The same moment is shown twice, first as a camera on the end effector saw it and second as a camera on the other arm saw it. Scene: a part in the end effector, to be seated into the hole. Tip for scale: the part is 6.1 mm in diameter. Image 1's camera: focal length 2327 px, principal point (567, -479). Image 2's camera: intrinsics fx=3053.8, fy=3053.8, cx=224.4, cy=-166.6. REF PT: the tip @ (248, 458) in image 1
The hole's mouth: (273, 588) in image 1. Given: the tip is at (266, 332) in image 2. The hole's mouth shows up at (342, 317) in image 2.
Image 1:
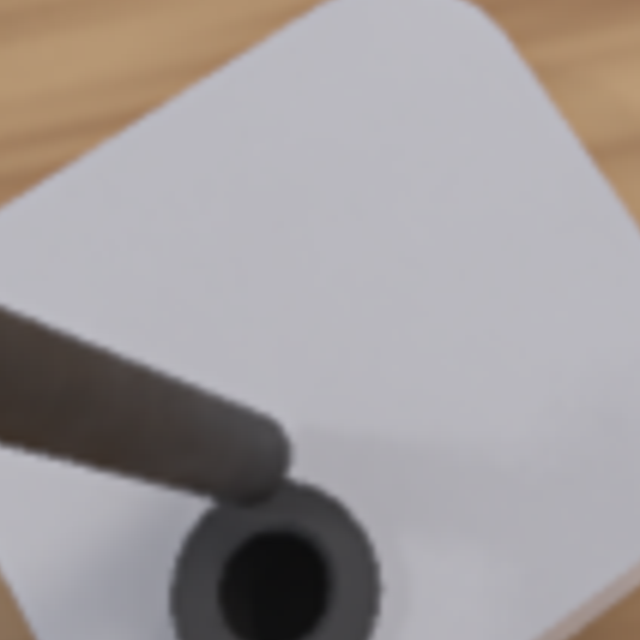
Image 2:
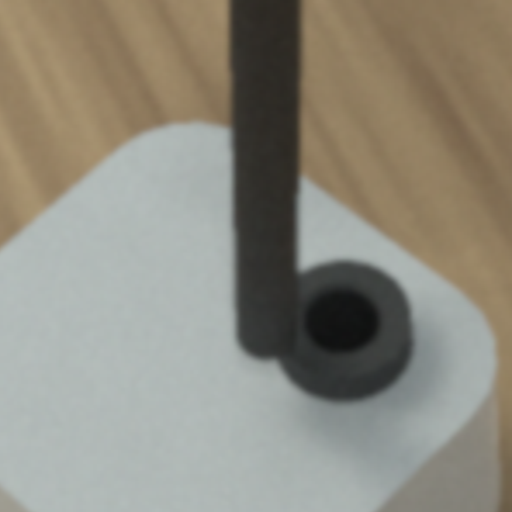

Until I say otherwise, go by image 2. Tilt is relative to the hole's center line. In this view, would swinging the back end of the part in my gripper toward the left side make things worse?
No
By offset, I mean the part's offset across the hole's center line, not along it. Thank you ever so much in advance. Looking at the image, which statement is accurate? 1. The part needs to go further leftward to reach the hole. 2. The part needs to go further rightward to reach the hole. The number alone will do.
2
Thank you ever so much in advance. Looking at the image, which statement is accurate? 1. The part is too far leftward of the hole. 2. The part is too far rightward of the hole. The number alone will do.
1
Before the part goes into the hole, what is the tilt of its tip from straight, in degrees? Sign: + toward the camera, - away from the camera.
-7°
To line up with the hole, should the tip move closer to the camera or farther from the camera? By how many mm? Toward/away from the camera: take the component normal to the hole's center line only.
2.8 mm farther
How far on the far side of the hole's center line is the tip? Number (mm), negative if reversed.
-2.8
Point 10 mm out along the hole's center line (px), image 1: (255, 575)
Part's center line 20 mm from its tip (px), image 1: (162, 430)
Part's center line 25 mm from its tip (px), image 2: (265, 206)
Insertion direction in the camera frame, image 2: [0.08, 0.68, 0.73]
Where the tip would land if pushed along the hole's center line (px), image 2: (268, 349)
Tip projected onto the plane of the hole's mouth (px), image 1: (253, 464)
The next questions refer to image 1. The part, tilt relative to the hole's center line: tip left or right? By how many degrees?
8° right
